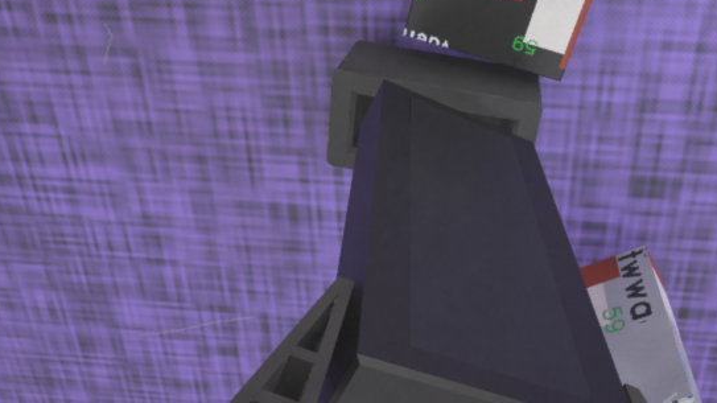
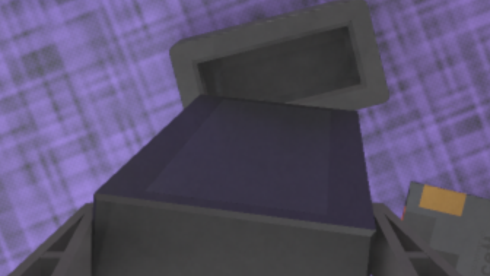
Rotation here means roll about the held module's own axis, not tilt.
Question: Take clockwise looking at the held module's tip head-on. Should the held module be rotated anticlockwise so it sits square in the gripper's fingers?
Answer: no

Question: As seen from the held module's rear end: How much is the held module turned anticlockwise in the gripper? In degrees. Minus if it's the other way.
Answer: -4

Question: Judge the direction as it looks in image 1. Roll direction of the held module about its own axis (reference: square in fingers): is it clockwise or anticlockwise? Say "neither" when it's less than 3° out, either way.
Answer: clockwise

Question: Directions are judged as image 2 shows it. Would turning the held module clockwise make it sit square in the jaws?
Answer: no
